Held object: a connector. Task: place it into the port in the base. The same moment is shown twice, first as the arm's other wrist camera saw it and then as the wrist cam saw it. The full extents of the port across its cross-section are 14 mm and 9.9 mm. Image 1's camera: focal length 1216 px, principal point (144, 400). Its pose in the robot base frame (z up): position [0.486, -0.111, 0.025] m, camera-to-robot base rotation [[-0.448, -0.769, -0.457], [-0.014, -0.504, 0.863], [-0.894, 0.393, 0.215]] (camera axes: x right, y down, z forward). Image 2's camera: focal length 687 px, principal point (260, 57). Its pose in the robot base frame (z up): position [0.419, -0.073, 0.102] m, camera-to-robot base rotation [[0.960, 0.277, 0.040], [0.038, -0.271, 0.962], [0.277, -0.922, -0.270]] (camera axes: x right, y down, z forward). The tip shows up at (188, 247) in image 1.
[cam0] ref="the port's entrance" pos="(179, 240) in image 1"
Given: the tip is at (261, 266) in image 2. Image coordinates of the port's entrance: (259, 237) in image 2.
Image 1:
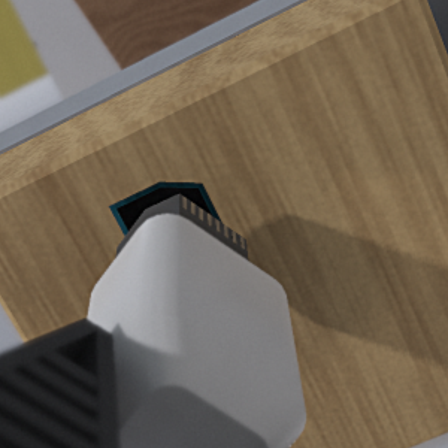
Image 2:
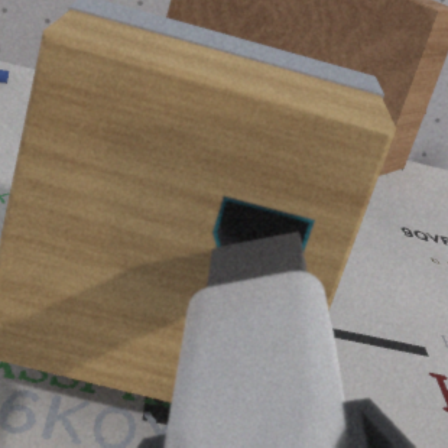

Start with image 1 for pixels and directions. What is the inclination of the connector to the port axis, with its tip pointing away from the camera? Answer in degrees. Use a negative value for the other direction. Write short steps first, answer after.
Tip at (188, 247)
30 mm back along its center line: (188, 368)
If it were straight, that would be at (198, 364)
The difference has a component of 3.7 px farther from the camera
At about 9.33 px/mm, that's 3.7 / 9.33 = 0.4 mm
Its tail end leans asin(0.4 / 30) = 1° that way, so its tip points closer to the camera
Answer: -1

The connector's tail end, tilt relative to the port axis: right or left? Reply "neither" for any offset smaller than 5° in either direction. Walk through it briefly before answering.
Tip at (188, 247)
30 mm back along its center line: (188, 368)
If it were straight, that would be at (198, 364)
The difference has a component of 10.5 px left
At about 10.51 px/mm, that's 10.5 / 10.51 = 1.0 mm
Its tail end leans asin(1.0 / 30) = 2° that way, so its tip points right
Answer: neither

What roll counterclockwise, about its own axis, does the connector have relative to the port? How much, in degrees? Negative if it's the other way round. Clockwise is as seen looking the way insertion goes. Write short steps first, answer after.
Across its tip, its midline runs from (140, 214) to (235, 278)
Matched to the port, that would run from (162, 197) to (213, 295)
So it's rolled about 28° counterclockwise
Answer: +28

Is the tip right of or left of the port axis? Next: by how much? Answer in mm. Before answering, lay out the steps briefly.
Tip at (188, 247), port at (179, 240)
Gap along the axis ≈ 5.7 mm
Pushed straight in, it lands at (186, 229)
Its miss has a component of 8.8 px right
Scale that way ≈ 8.26 px/mm
Offset = 8.8 / 8.26 = 1.1 mm
Answer: right, 1.1 mm

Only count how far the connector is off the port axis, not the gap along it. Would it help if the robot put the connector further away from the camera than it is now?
Yes

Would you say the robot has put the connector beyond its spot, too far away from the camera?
No

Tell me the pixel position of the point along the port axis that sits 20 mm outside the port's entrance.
(183, 308)

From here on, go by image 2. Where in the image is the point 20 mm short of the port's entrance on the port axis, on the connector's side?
(258, 316)

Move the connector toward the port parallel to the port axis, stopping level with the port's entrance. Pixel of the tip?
(262, 246)

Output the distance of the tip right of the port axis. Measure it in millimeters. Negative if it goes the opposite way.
+0.4
